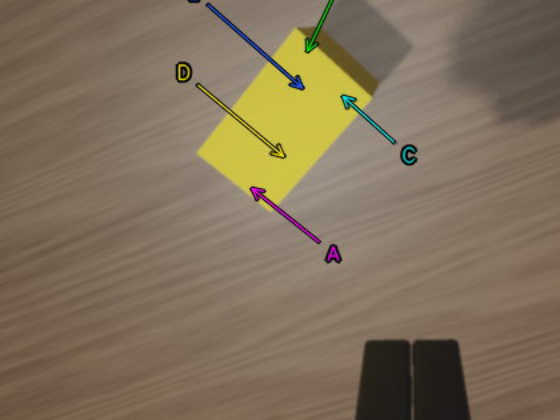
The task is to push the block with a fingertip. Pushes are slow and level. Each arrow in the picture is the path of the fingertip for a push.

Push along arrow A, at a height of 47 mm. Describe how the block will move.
It slides, and turns clockwise by about 25° (seen from above).
